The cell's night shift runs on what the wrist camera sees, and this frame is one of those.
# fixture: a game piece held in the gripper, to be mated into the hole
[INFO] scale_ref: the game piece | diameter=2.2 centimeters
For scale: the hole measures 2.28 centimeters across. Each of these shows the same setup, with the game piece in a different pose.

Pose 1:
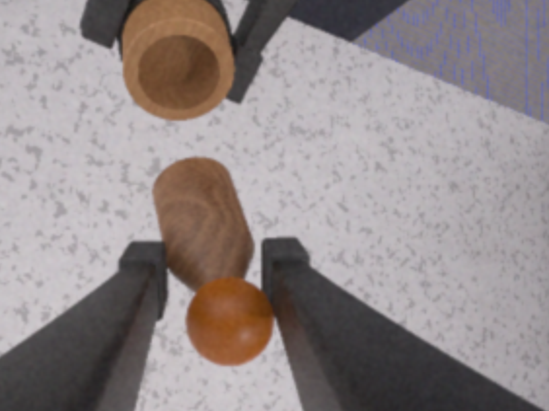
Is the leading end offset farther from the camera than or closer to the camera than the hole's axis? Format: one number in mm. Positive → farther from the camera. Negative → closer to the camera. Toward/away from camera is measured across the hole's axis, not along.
16.8
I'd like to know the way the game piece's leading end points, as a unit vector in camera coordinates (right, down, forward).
[-0.22, -0.77, 0.59]

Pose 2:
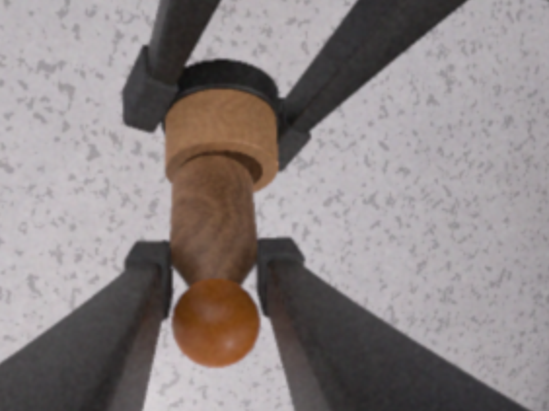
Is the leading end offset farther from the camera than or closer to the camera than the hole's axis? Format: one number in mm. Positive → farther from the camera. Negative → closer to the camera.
1.0
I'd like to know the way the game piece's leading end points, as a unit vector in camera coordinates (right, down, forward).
[-0.03, -0.79, 0.61]

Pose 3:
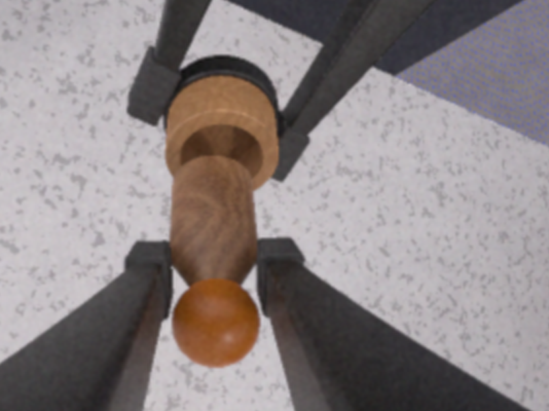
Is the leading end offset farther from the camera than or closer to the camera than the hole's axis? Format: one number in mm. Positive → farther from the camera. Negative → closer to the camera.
4.5
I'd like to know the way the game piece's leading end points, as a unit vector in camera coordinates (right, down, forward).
[-0.03, -0.79, 0.61]

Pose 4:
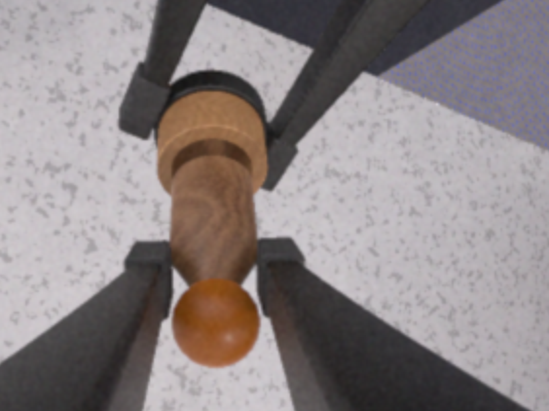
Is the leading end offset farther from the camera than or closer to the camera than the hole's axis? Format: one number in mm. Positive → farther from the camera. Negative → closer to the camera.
0.0
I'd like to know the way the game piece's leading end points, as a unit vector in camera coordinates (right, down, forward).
[-0.03, -0.79, 0.61]

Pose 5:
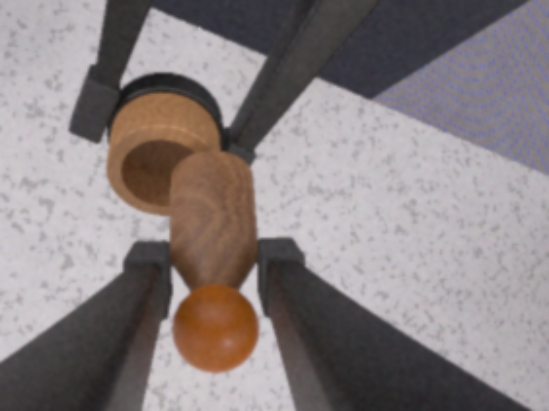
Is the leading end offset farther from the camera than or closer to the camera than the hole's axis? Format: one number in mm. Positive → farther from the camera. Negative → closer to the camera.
-1.6
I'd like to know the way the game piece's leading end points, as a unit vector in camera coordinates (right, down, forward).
[-0.02, -0.86, 0.52]

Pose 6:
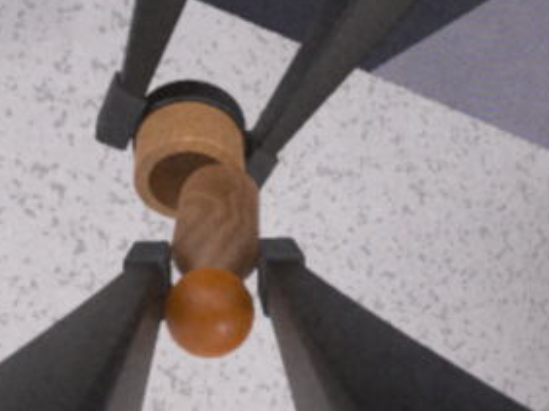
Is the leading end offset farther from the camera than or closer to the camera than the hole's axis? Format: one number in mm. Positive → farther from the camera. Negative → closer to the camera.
3.3
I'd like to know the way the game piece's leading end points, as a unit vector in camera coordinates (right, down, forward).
[0.05, -0.68, 0.73]

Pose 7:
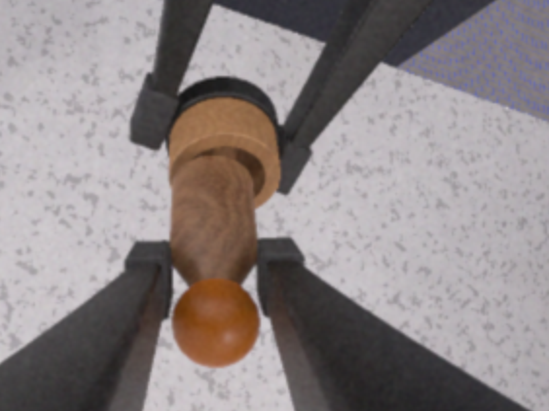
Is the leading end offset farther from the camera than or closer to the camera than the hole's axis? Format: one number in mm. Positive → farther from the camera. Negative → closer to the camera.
-0.5
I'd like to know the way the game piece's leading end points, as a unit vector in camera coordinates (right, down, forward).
[-0.03, -0.79, 0.61]

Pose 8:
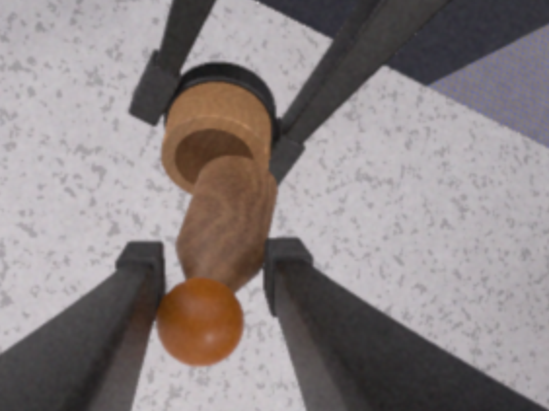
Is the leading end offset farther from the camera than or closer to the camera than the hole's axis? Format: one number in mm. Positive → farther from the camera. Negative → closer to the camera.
-1.1
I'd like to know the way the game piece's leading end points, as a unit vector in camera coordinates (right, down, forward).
[0.21, -0.78, 0.59]
